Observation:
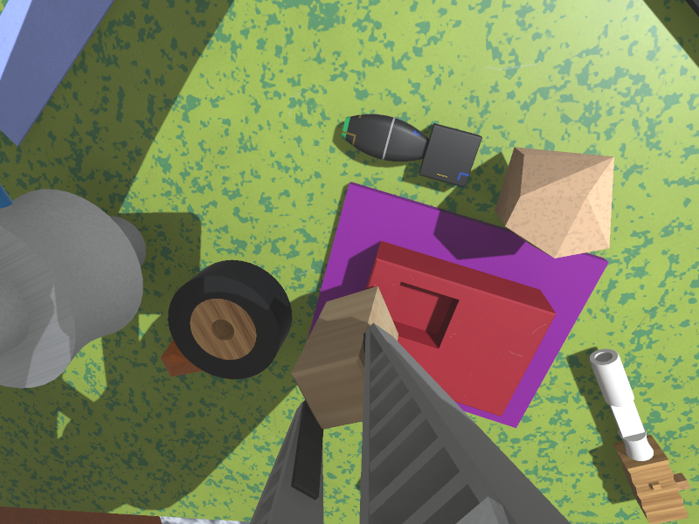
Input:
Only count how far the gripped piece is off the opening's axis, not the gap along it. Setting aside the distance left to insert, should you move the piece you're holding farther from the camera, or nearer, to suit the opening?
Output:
Nearer

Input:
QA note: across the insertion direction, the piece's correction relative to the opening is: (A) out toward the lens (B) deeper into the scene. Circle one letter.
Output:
A

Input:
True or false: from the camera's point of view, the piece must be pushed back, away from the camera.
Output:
False

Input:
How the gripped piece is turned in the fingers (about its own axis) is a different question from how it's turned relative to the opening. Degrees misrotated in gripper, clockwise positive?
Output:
+30°

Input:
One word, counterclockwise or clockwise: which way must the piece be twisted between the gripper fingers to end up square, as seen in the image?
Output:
counterclockwise

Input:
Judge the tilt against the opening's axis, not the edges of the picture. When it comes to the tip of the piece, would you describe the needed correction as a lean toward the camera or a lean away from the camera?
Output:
Away

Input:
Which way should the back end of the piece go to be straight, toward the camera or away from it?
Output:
Toward the camera, by 2°.

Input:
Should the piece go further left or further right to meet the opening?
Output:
right

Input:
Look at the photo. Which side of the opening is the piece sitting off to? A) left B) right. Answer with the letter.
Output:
A

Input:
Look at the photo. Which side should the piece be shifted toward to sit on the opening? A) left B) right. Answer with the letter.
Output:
B
